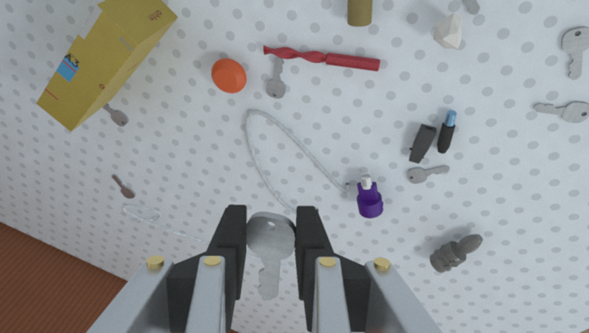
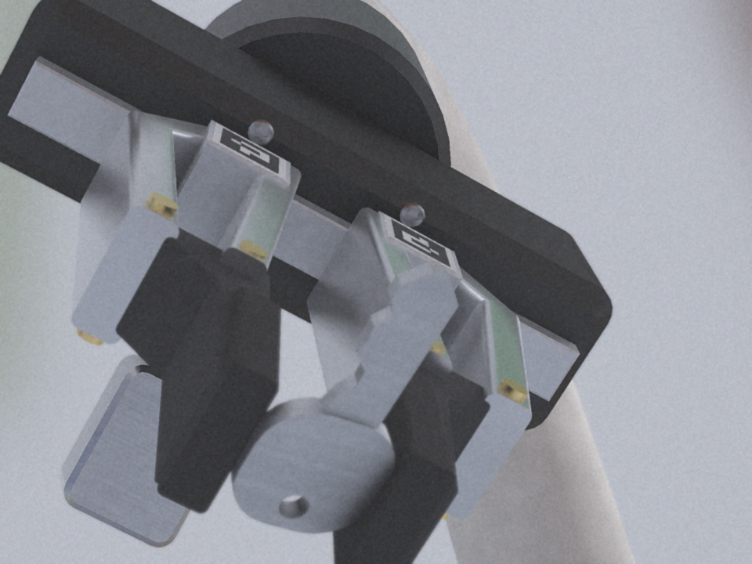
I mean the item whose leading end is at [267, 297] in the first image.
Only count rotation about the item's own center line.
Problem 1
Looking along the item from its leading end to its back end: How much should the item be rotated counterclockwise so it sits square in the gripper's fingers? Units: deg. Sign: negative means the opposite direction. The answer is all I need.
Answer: -16
